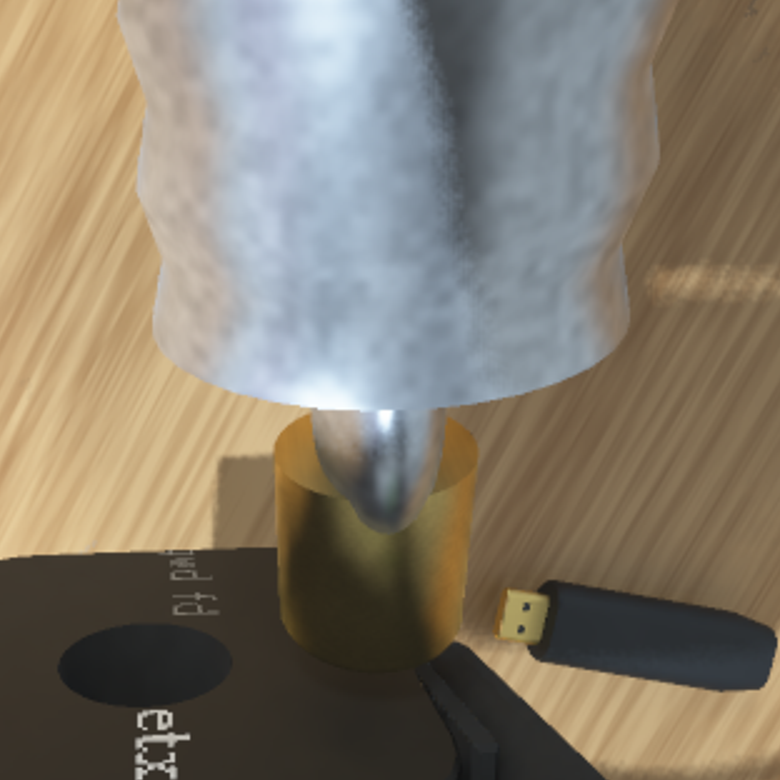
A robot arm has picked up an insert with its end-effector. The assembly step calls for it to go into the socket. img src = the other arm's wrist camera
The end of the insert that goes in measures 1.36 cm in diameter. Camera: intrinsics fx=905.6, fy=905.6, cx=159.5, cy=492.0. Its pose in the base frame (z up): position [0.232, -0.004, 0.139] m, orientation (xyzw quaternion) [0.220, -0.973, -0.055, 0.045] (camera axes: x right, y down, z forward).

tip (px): x=369, y=614
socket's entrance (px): x=145, y=661
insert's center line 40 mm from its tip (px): x=384, y=36
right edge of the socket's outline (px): x=232, y=663
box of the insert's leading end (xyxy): [284, 563, 456, 673]
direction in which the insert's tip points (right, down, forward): [0.10, 0.84, 0.53]
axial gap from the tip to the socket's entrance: 5.1 mm
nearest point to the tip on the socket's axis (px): x=142, y=604
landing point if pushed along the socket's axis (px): x=366, y=673
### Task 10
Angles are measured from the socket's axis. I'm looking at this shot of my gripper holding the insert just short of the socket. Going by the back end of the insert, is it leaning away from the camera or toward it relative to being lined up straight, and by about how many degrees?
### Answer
Toward the camera, 15°
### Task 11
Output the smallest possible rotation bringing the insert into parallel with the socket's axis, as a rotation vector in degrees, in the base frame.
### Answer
[13, 6, -5]
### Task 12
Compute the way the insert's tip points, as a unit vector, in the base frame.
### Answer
[-0.51, 0.76, -0.41]
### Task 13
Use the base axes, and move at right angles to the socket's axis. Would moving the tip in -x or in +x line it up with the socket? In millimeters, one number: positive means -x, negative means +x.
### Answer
-15.5
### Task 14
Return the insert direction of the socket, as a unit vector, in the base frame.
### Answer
[-0.46, 0.87, -0.18]
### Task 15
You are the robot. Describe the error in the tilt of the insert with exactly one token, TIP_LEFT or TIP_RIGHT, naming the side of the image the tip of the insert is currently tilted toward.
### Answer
TIP_RIGHT
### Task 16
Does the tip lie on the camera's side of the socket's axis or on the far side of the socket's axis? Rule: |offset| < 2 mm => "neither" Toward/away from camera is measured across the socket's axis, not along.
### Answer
neither
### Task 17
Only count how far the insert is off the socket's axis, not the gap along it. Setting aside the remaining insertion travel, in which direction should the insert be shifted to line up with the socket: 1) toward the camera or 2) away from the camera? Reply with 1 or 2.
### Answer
2
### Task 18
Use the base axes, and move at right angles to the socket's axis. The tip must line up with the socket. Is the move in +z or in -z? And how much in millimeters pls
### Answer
-z, 4.1 mm
